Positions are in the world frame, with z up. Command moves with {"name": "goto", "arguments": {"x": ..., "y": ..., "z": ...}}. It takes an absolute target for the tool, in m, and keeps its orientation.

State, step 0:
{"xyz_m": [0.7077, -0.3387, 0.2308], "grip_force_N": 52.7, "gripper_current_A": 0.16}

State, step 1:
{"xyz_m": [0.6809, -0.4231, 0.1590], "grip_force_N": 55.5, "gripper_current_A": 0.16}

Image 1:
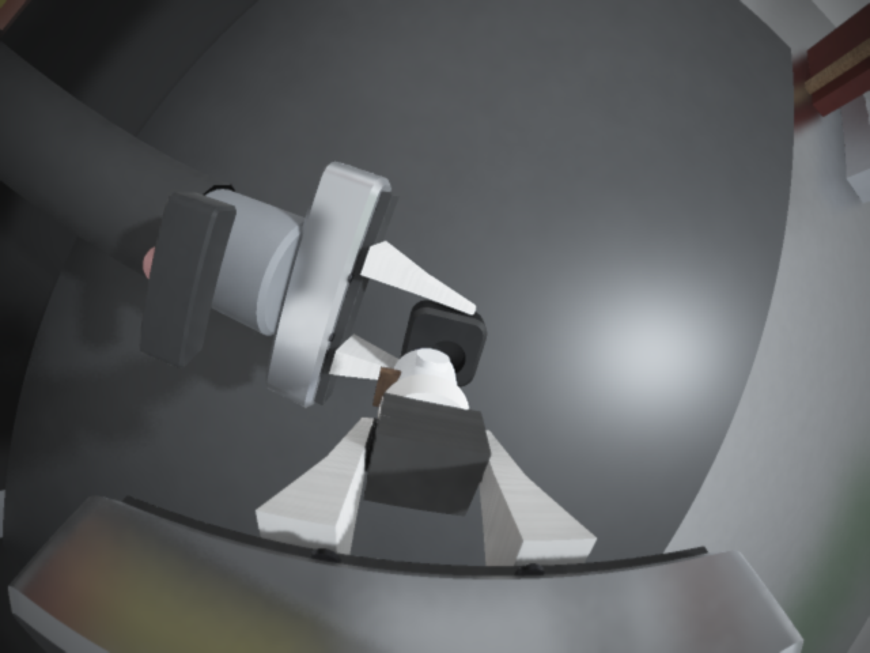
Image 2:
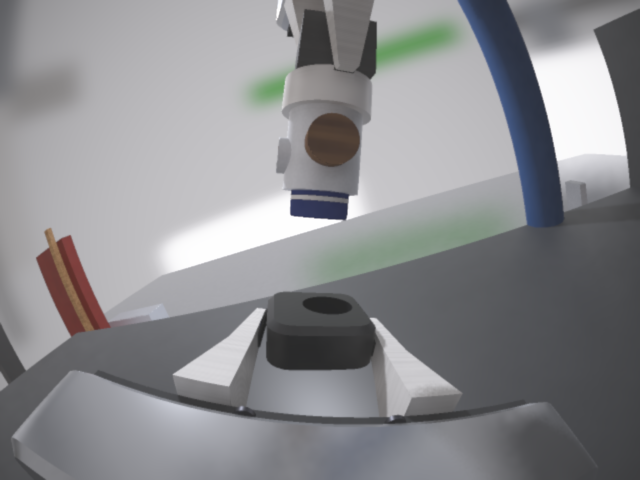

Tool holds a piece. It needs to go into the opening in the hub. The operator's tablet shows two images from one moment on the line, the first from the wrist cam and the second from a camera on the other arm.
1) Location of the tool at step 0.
[0.7077, -0.3387, 0.2308]
